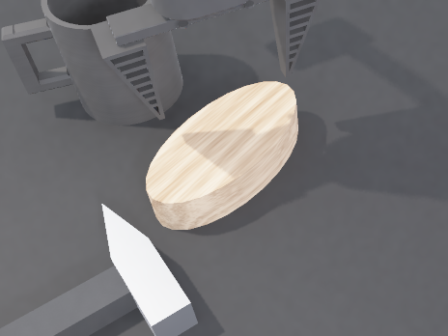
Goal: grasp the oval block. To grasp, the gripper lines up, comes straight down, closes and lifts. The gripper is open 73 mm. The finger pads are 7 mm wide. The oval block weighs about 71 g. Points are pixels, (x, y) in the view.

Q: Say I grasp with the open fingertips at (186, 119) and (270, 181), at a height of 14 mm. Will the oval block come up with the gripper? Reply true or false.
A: true
